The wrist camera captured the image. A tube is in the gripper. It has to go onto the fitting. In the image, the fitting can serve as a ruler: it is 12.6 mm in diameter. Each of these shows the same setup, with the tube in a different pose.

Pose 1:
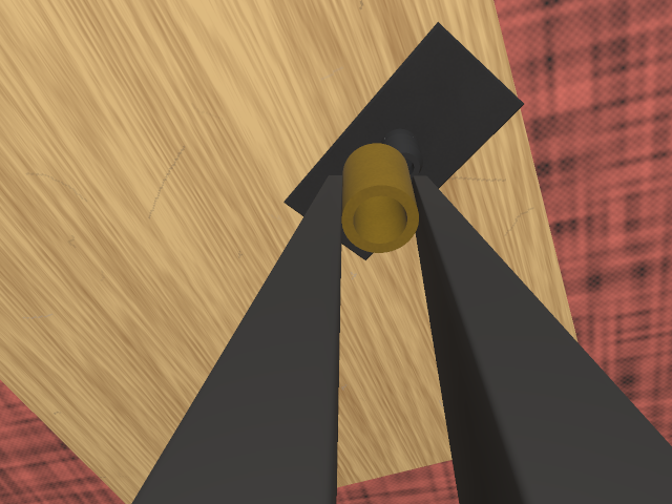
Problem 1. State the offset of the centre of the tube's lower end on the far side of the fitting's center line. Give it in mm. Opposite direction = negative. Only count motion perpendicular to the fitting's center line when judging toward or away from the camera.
-3.8

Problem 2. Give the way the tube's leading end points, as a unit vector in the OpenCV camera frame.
[0.02, -0.53, 0.85]

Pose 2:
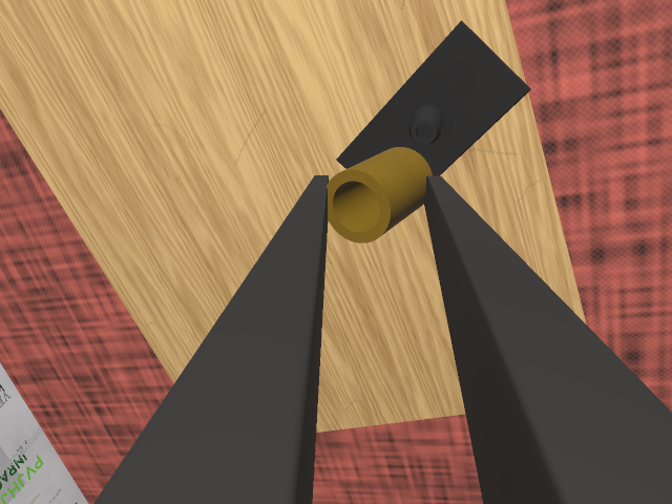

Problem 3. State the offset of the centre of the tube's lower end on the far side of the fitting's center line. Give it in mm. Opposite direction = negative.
-4.3

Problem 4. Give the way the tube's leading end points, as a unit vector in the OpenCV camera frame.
[0.51, -0.35, 0.79]

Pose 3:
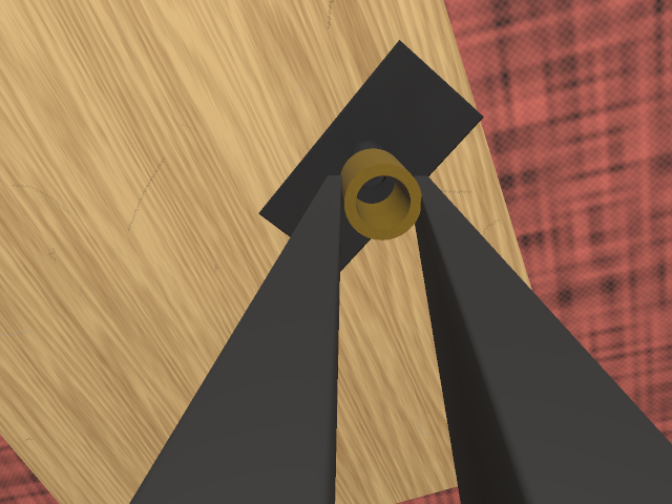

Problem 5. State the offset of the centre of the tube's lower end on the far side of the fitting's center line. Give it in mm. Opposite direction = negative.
-2.3

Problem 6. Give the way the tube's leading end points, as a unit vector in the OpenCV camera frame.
[-0.03, -0.31, 0.95]

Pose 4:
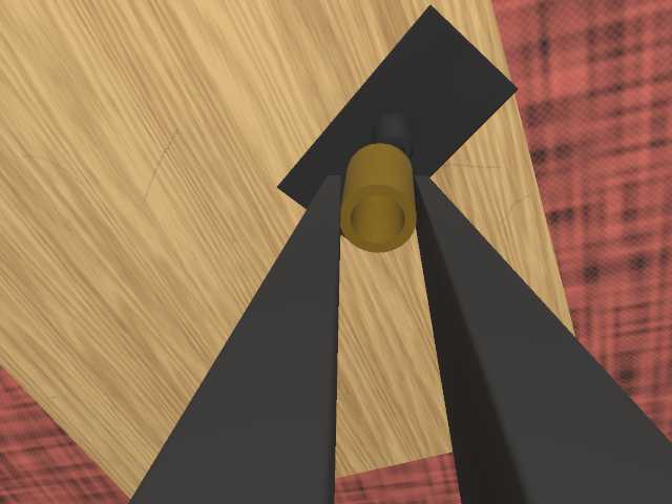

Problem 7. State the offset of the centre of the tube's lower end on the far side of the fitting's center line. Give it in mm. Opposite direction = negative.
1.8

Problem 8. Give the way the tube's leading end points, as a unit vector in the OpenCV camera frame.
[0.08, -0.52, 0.85]

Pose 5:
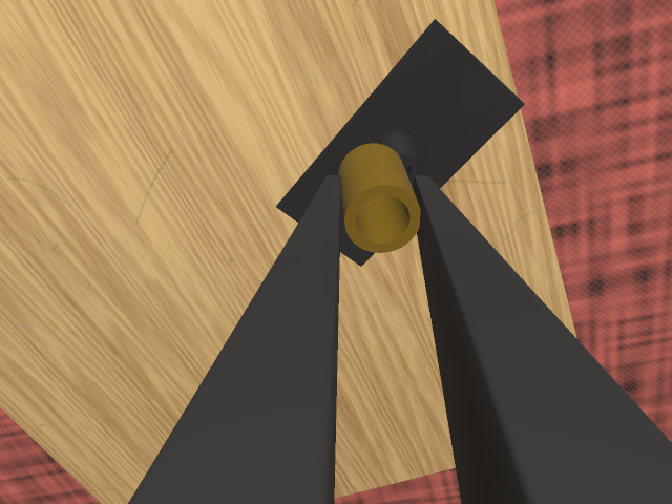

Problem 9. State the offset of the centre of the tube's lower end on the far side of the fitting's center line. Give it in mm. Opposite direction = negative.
-2.0

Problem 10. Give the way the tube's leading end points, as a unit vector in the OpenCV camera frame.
[-0.05, -0.53, 0.85]

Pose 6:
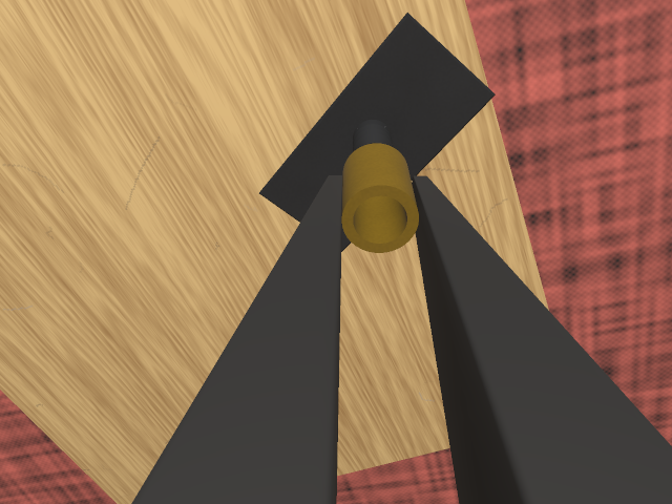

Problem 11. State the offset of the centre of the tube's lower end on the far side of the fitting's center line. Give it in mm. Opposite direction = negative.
0.0

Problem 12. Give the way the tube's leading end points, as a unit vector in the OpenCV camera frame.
[0.02, -0.53, 0.85]

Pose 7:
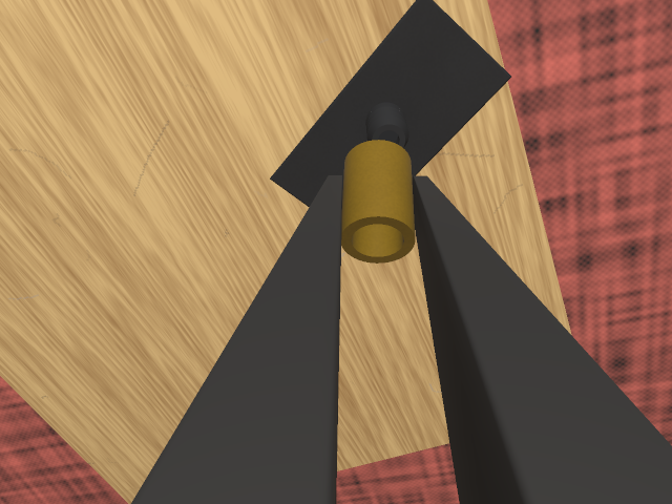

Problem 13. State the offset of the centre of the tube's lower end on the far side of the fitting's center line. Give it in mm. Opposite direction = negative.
1.8

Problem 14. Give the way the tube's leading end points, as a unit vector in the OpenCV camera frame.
[0.05, -0.79, 0.61]

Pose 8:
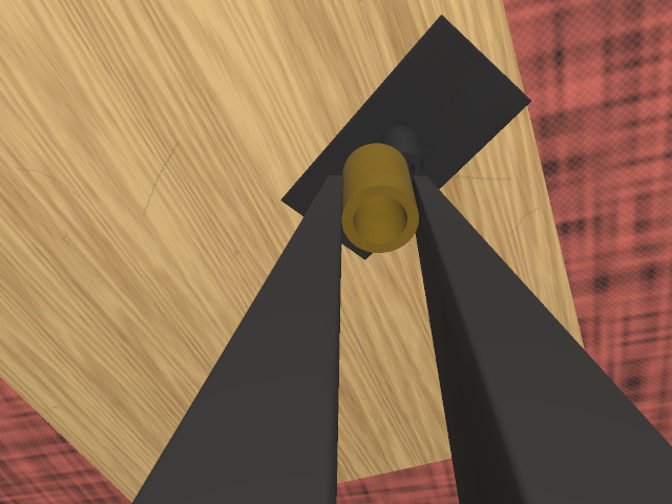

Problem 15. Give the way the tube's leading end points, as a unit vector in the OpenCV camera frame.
[0.02, -0.53, 0.85]
